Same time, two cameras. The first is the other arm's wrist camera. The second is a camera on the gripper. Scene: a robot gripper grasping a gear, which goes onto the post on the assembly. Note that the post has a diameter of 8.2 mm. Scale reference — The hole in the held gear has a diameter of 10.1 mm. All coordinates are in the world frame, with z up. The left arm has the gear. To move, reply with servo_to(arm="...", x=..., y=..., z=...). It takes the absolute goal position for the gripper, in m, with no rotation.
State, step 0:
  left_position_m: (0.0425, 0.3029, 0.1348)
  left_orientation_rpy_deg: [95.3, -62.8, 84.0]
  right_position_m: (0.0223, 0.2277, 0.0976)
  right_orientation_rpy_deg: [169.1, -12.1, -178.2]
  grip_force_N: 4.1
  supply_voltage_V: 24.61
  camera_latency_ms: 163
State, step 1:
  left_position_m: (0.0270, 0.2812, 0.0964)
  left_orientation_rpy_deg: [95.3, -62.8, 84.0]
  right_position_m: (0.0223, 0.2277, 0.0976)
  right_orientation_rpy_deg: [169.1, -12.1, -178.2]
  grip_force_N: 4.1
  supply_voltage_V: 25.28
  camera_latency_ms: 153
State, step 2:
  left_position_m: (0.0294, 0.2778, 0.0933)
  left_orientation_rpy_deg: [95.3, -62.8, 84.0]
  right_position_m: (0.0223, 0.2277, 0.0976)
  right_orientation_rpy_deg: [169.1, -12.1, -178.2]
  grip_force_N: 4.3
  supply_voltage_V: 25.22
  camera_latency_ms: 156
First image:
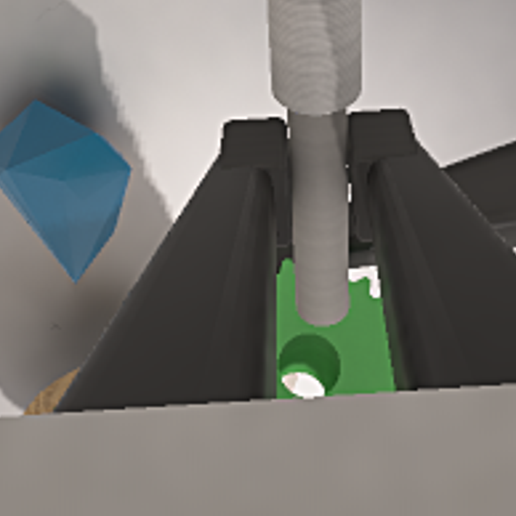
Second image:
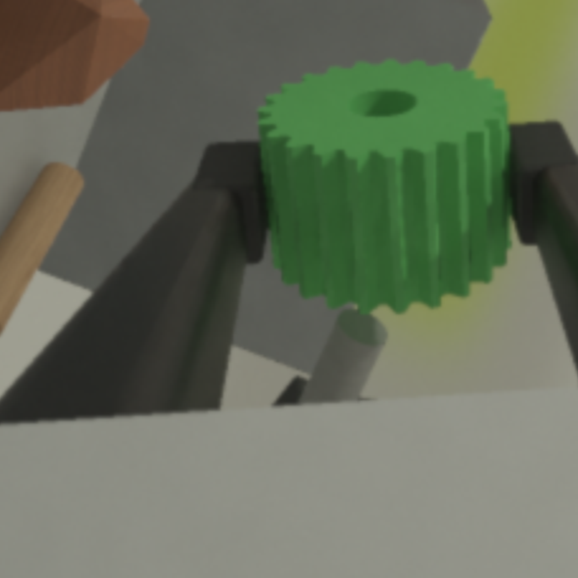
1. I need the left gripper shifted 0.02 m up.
servo_to(arm="left", x=0.0294, y=0.2778, z=0.1133)
